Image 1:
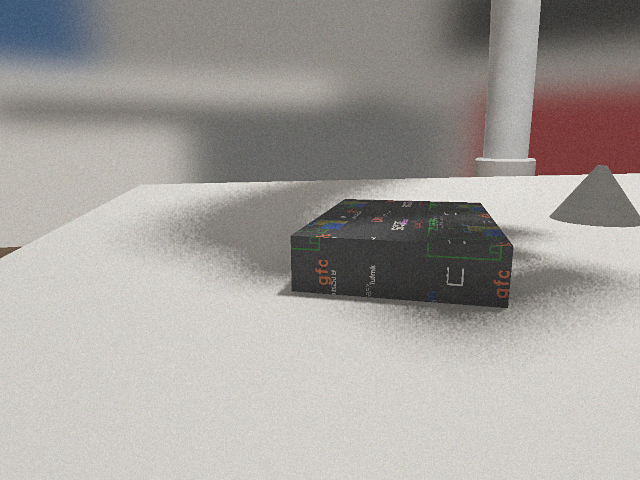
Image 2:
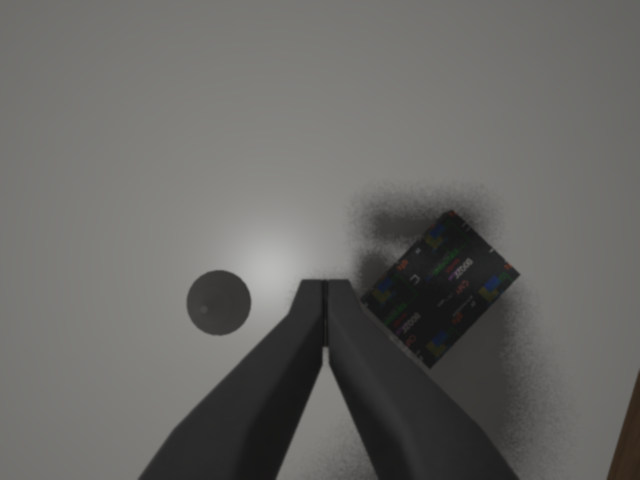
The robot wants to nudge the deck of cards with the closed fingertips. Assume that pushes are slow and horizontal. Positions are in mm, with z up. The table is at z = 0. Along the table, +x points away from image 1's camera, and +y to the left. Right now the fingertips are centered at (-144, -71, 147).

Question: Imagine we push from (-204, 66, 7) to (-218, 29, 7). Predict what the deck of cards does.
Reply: It slides, and turns counterclockwise by about 25° (seen from above).
